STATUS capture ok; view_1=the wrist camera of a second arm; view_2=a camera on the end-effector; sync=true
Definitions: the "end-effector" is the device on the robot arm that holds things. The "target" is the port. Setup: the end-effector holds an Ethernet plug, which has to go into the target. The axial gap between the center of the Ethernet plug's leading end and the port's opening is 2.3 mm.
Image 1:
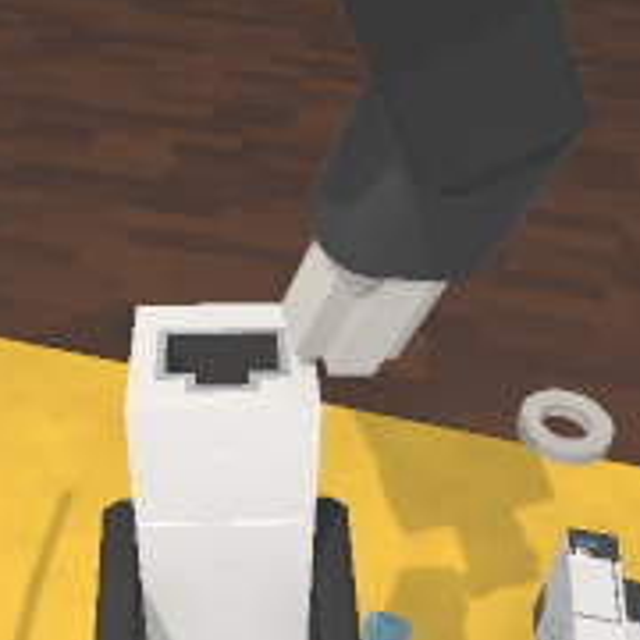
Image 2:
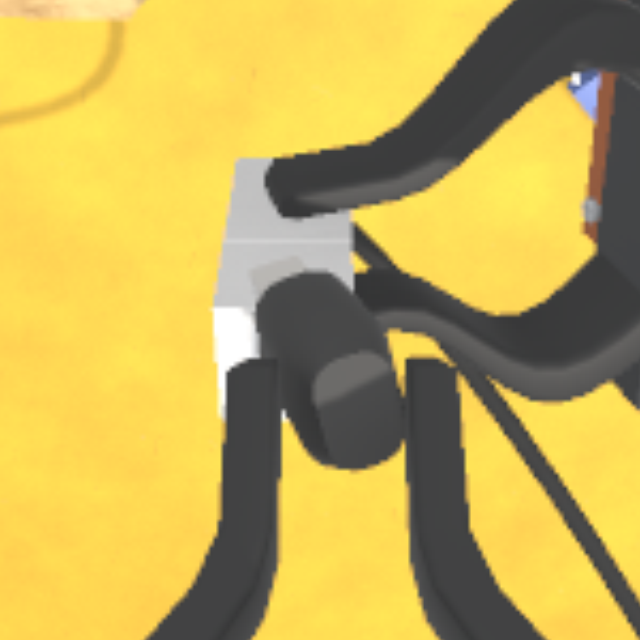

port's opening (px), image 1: (222, 352)
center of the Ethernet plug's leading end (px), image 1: (337, 334)
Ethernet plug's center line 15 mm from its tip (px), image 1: (394, 236)
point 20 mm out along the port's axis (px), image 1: (219, 182)
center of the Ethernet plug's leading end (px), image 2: (283, 302)
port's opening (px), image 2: (285, 365)
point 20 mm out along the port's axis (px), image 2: (279, 468)
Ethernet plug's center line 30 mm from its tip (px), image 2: (345, 390)
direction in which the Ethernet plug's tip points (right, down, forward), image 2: [-0.23, -0.20, 0.95]
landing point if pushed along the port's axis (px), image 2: (284, 292)
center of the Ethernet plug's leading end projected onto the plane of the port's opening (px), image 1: (335, 351)
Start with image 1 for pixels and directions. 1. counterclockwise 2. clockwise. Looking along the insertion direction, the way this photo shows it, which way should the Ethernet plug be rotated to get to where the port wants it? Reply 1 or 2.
2
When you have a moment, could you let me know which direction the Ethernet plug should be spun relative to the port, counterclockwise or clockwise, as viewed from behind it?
Clockwise
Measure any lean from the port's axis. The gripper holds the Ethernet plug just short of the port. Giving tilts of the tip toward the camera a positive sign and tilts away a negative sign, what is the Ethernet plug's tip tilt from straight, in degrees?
-15°
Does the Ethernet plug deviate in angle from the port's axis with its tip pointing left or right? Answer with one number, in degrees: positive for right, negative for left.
-17
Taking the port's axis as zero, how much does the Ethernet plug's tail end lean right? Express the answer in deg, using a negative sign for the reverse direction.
17
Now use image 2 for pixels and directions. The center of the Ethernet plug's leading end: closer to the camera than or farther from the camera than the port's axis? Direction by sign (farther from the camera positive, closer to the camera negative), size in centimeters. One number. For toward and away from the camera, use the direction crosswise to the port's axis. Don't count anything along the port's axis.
-1.22
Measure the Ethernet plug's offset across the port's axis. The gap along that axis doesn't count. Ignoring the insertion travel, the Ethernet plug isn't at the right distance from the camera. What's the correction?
Move it farther from the camera.
